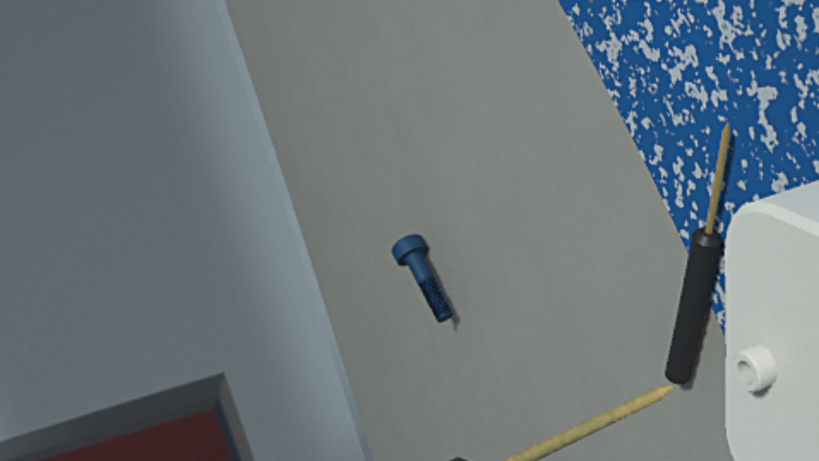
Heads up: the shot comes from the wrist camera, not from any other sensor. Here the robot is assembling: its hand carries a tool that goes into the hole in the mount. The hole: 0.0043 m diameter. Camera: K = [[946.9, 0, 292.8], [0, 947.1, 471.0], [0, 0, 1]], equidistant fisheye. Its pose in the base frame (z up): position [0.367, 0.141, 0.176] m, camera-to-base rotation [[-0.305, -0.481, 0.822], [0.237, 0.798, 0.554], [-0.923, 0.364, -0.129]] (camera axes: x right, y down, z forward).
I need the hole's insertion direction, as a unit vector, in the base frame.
[0.00, 0.00, -1.00]
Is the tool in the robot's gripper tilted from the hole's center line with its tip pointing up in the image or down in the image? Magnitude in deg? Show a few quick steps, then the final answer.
Tip at (674, 385)
20 mm back along its center line: (577, 432)
If it were straight, that would be at (575, 427)
The difference has a component of 5.8 px down in the image
At about 6.28 px/mm, that's 5.8 / 6.28 = 0.9 mm
Its tail end leans asin(0.9 / 20) = 3° that way, so its tip points up in the image
Answer: up, 3°
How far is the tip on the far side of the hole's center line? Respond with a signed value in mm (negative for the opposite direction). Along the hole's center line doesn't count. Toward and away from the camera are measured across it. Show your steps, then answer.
Tip at (674, 385), hole at (745, 372)
Gap along the axis ≈ 13.5 mm
Pushed straight in, it lands at (733, 359)
Its miss has a component of 6.0 px away from the camera
Scale that way ≈ 3.21 px/mm
Offset = 6.0 / 3.21 = 1.9 mm
Answer: 1.9
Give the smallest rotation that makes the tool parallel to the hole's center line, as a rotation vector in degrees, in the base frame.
[3, 1, 0]
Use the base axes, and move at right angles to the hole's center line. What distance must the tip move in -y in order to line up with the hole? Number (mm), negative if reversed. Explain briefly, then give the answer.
Move down in the image ≈ 2.8 mm, along [-0.62, 0.78, 0.00]
Move away from the camera ≈ -1.9 mm, along [0.78, 0.62, 0.00]
y: 2.8 × 0.78 + -1.9 × 0.62 = 1.0 mm
Answer: -1.0
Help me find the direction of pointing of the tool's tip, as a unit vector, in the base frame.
[0.02, -0.05, -1.00]
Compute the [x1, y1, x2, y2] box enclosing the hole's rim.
[737, 360, 753, 384]
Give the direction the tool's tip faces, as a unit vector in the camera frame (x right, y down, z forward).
[0.91, -0.41, 0.11]
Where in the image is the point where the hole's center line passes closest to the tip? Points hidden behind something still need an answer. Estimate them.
(685, 398)
